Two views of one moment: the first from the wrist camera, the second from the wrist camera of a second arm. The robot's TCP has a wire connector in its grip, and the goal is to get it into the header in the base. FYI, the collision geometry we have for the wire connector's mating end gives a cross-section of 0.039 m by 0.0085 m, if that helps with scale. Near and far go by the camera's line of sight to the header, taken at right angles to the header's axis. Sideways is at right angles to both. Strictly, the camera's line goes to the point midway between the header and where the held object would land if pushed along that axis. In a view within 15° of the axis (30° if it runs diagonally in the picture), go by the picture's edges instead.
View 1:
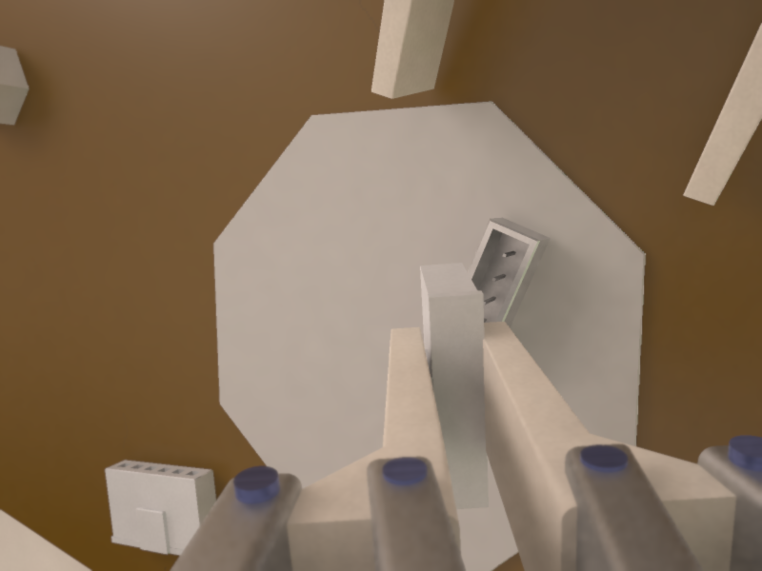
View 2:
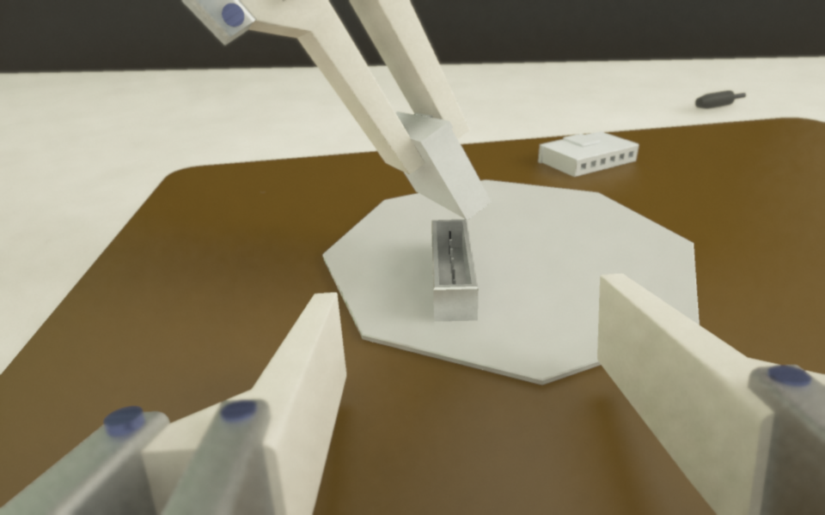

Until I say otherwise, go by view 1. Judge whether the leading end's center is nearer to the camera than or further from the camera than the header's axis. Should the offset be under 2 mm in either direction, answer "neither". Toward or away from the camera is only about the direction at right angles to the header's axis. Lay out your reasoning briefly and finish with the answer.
View 1: leading end at (444, 353), header at (476, 315)
View 2: leading end at (450, 196), header at (452, 249)
Let g be the gap along the axis, d the offset away from view 1's camera, and s the offset downward in view 1
s ≈ 3.9 mm
In view 1 it looks 9.6 mm out along the axis: 0.34 g + 0.94 d - 0.04 s = 9.6
In view 2 it looks 16.1 mm out along the axis: 0.87 g + 0.41 d + 0.27 s = 16.1
Solving: g = 15.0 mm, d = 5.0 mm
Final answer: Further
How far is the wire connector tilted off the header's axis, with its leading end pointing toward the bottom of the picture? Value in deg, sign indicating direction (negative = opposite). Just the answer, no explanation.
-21
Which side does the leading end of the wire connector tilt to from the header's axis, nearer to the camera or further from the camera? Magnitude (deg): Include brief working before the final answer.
Leading end at (444, 353)
20 mm back along its center line: (456, 393)
If it were straight, that would be at (407, 375)
The difference has a component of 29.0 px nearer to the camera
At about 4.91 px/mm, that's 29.0 / 4.91 = 5.9 mm
Its rear end leans asin(5.9 / 20) = 17° that way, so its leading end points further from the camera
Final answer: 17° further
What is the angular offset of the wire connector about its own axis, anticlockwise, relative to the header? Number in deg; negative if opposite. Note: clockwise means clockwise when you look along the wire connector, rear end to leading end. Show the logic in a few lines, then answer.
Across its leading end, its midline runs from (424, 354) to (464, 351)
Matched to the header, that would run from (425, 346) to (463, 359)
So it's rolled about 24° anticlockwise
Final answer: 24
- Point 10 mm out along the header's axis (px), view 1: (462, 322)
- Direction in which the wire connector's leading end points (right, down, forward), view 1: [0.00, -0.27, 0.96]
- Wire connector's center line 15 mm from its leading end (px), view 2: (426, 156)
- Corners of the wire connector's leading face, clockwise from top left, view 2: (416, 192), (436, 177), (492, 202), (467, 221)
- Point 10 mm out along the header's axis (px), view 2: (451, 220)
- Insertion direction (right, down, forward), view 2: [0.05, 0.86, 0.50]
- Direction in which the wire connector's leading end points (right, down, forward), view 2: [0.50, 0.74, 0.46]
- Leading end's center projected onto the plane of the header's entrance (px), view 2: (450, 239)
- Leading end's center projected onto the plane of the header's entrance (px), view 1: (466, 340)
